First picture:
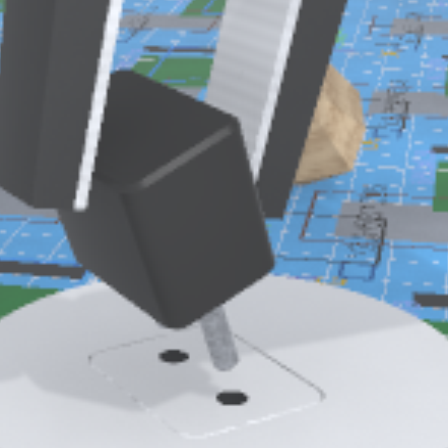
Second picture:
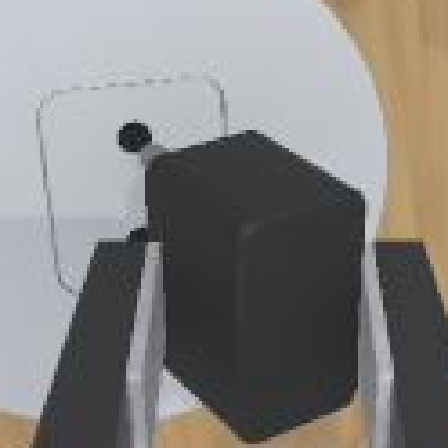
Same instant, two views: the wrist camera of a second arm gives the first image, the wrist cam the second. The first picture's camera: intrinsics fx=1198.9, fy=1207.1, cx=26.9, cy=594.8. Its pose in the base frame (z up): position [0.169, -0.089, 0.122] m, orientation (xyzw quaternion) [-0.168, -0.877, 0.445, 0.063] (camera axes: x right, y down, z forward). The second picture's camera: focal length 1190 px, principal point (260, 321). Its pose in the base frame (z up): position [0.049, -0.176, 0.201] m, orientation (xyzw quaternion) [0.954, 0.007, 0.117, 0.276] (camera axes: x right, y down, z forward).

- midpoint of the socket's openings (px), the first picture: (202, 376)
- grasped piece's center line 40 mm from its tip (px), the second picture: (296, 317)
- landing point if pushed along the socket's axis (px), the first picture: (195, 378)
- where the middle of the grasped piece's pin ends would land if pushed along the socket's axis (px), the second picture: (147, 190)
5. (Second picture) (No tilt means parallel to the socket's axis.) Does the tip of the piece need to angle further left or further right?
Further right
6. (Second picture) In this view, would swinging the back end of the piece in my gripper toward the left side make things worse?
No
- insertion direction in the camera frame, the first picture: [0.04, 0.80, 0.60]
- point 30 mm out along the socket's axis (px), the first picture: (210, 208)
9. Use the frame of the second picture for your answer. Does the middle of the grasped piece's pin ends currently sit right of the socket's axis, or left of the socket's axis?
right
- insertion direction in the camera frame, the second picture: [-0.22, -0.53, 0.82]
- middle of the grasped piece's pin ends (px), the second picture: (153, 208)
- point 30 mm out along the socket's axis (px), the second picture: (167, 281)
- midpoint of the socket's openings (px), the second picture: (138, 190)
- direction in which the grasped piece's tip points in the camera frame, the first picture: [0.36, 0.64, 0.68]
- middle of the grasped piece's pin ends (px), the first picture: (197, 342)
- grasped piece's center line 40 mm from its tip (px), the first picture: (129, 135)
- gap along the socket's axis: 6.8 mm
